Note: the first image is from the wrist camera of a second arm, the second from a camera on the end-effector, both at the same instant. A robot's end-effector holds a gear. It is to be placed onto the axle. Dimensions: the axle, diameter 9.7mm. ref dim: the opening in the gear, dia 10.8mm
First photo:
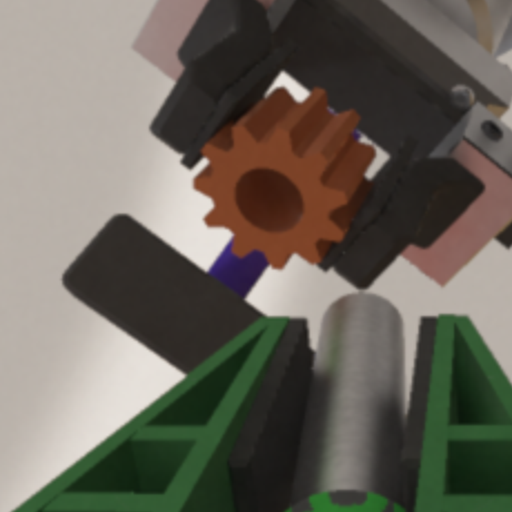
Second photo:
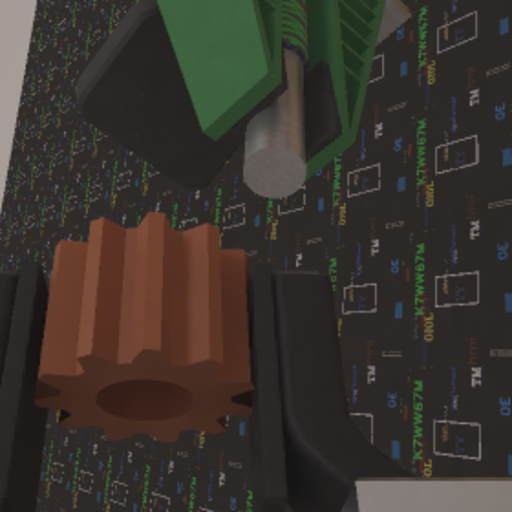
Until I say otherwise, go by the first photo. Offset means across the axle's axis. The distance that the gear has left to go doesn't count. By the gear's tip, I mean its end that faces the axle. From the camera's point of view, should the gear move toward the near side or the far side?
Toward the far side.
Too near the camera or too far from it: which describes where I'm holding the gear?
Too near the camera.
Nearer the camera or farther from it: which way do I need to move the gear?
Farther from it.
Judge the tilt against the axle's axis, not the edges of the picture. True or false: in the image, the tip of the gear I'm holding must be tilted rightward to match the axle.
True
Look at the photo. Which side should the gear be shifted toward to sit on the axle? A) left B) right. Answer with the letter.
B
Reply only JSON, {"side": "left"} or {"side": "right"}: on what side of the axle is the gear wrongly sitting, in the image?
{"side": "left"}
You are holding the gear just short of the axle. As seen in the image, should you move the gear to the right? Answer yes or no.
Yes
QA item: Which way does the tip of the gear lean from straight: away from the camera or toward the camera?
The tip leans 12° away from the camera.
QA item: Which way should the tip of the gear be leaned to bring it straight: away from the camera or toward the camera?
The tip should be leaned 12° toward the camera.
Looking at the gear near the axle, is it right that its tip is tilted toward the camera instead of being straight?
No
